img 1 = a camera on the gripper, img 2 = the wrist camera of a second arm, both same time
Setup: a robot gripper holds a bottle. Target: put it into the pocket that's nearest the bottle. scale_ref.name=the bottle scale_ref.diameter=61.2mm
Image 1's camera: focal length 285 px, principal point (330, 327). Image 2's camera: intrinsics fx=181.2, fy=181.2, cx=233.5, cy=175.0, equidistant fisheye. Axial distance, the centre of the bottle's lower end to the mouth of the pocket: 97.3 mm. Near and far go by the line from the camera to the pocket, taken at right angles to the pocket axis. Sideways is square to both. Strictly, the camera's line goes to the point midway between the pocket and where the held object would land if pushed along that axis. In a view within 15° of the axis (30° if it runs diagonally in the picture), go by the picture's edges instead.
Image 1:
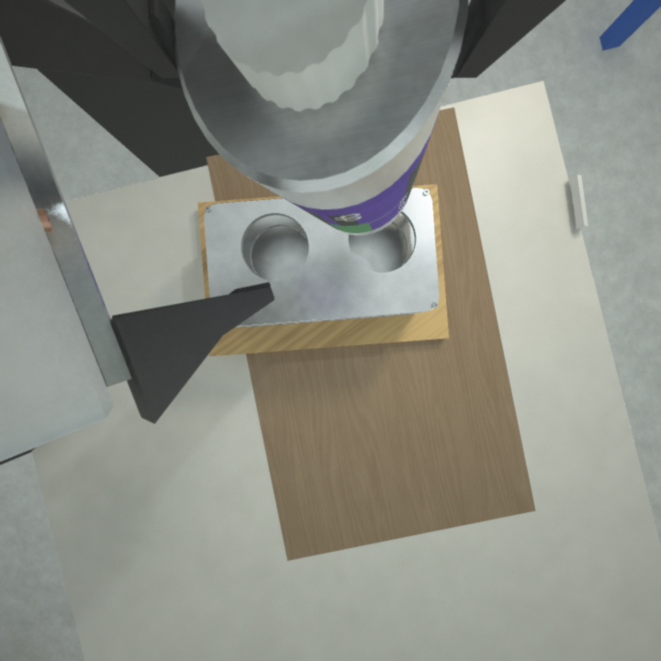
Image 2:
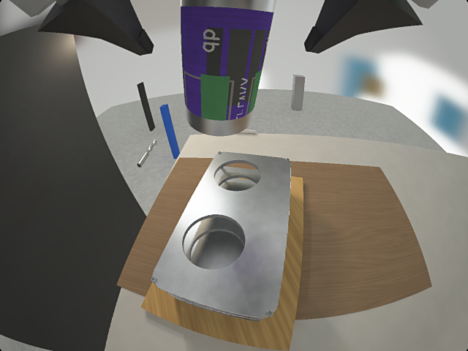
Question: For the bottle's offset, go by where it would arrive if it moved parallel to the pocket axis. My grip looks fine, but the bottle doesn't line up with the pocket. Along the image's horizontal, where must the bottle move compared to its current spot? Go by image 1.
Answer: To the right of it.
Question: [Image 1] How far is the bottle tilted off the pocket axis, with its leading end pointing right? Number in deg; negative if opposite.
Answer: 5
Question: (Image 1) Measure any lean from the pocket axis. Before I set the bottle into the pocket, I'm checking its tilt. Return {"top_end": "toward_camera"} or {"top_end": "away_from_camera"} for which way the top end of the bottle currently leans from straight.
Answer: {"top_end": "toward_camera"}
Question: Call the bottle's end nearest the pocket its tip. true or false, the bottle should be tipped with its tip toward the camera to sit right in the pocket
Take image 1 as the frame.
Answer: true
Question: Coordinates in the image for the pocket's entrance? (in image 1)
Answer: (382, 238)
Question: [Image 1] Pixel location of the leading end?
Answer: (360, 183)
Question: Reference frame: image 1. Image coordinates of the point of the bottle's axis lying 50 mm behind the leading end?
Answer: (350, 154)
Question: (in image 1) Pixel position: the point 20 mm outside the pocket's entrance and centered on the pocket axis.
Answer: (386, 231)
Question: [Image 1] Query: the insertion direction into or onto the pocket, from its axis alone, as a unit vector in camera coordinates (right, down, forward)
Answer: [0.00, 0.00, 1.00]
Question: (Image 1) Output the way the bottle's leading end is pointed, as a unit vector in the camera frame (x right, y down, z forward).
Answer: [0.19, -0.23, 0.96]
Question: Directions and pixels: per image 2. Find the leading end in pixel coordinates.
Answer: (219, 115)
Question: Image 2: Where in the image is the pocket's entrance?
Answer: (237, 174)
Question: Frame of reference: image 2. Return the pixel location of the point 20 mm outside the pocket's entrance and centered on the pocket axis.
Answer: (236, 162)
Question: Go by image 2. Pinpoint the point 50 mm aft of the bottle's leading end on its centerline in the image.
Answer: (222, 66)
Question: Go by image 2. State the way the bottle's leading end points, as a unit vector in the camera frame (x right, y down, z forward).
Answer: [-0.10, 0.56, 0.82]
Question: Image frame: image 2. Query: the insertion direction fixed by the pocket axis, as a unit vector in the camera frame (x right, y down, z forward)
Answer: [0.06, 0.75, 0.66]
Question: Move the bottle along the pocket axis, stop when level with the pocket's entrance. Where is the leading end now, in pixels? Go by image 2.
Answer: (227, 189)
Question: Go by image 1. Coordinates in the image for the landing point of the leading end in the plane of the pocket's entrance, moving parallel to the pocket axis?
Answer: (350, 235)
